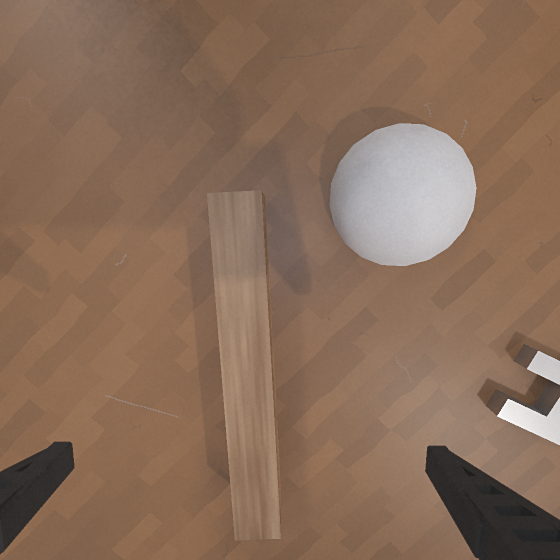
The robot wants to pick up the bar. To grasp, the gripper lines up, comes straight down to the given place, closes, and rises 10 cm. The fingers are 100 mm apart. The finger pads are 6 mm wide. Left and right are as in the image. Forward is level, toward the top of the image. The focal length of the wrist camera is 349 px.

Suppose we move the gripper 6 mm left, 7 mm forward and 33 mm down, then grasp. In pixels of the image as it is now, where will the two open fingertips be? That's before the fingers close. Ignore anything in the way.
[107, 379] and [373, 381]

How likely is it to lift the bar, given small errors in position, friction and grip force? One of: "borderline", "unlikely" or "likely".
borderline
